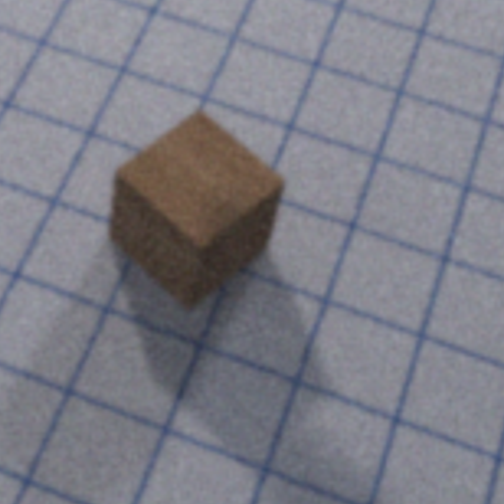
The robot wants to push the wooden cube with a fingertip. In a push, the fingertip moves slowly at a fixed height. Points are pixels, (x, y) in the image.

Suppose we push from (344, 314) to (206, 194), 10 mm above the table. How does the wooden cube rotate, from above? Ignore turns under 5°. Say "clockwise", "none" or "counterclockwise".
counterclockwise
